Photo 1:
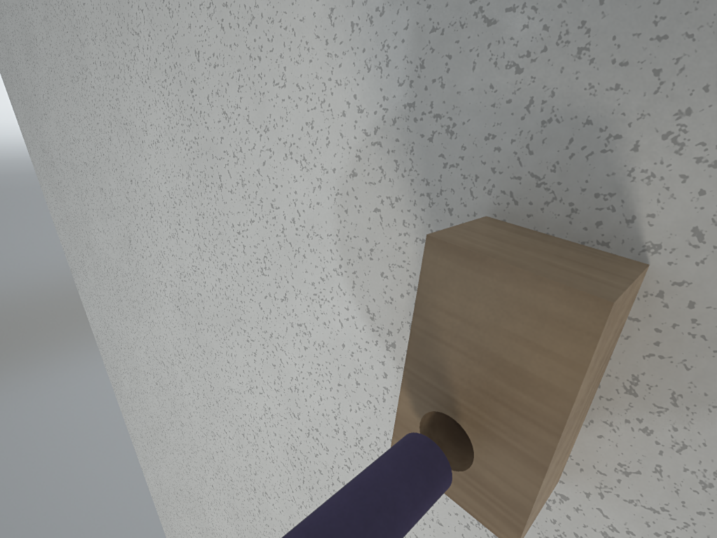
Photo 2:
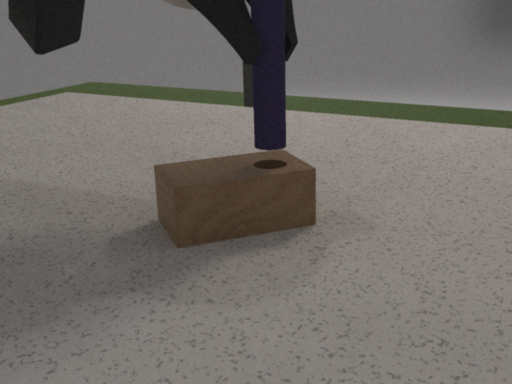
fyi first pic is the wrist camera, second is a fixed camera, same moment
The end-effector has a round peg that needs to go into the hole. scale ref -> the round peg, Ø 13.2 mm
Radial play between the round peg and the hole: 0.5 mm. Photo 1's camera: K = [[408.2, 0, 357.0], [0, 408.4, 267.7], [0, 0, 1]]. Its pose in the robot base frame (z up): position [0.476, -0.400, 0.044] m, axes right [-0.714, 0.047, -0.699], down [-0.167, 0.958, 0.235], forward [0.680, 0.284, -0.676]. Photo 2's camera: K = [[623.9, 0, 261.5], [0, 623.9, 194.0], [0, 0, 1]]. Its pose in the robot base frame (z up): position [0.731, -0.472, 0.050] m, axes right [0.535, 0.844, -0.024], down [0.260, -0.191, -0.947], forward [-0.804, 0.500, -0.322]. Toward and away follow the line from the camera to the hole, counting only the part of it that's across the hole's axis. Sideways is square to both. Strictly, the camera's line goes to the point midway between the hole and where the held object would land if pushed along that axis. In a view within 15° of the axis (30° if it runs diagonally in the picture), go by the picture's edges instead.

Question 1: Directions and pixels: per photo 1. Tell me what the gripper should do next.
It's lined up and straight, so push it straight in.
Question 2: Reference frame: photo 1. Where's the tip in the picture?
(425, 461)
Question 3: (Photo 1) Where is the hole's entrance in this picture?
(445, 441)
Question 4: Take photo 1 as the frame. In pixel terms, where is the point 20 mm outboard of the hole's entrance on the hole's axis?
(387, 495)
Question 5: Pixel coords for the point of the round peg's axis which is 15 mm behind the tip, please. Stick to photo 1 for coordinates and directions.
(378, 506)
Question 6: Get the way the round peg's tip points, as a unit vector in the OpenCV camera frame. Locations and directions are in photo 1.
[0.70, -0.24, 0.67]
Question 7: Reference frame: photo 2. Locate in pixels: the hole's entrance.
(270, 164)
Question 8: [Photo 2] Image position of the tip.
(270, 146)
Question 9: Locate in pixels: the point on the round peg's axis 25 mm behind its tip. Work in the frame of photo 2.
(269, 86)
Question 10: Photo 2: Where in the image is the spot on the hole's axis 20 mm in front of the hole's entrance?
(269, 117)
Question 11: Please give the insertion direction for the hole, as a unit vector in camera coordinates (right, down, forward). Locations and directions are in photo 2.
[0.02, 0.95, 0.32]
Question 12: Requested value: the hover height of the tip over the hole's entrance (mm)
7.8
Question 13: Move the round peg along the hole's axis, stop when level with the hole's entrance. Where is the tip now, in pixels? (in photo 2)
(270, 164)
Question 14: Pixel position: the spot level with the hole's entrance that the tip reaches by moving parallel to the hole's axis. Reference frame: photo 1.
(445, 442)
